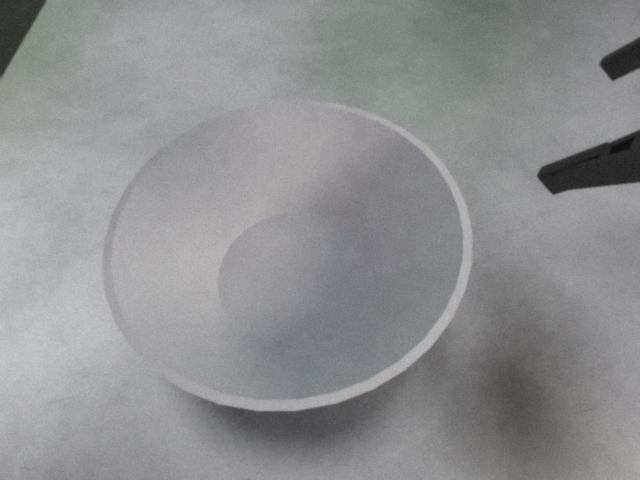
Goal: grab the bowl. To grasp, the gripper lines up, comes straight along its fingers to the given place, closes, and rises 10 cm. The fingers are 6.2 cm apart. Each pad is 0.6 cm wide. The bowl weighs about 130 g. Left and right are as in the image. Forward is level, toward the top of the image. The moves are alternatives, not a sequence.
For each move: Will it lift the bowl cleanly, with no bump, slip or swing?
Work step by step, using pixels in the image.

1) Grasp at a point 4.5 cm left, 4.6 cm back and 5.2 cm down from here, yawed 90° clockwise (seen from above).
Open fingertips: (380, 264) and (520, 339)
Their height above the table: 2.5 cm
Way in: clear.
The fingers overlap it by 2.7 cm from their tips.
Width at the pads: 2.2 cm
Once gripped, the pads press on it about 25° from head-on.
Weight: about 130 g
Center of mass: (292, 257)
That's more twist than the pads can resist.
Answer: No

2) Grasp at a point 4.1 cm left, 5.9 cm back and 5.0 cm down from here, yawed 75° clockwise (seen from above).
Open fingertips: (385, 305) and (546, 352)
Their height above the table: 2.7 cm
Way in: clear.
The fingers overlap it by 2.4 cm from their tips.
Width at the pads: 1.9 cm
Once gripped, the pads press on it about 25° from head-on.
Weight: about 130 g
Center of mass: (292, 257)
That's more twist than the pads can resist.
Answer: No
